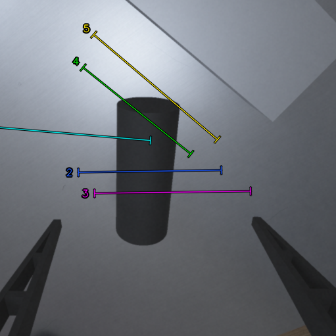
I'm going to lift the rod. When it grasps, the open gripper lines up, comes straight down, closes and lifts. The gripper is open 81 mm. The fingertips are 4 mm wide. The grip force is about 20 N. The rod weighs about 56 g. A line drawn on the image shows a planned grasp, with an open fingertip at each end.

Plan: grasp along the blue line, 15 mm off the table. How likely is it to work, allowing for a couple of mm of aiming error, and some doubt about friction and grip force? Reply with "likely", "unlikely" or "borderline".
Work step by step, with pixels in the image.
Open fingertips: (78, 172) and (221, 170)
Way in: clear.
The fingers overlap it by 17 mm from their tips.
Width at the pads: 31 mm
Once gripped, the pads press on it head-on.
Weight: about 56 g
Center of mass: (144, 172), 0 mm horizontally from the middle of where it's gripped
The pads can hold that.
Answer: likely
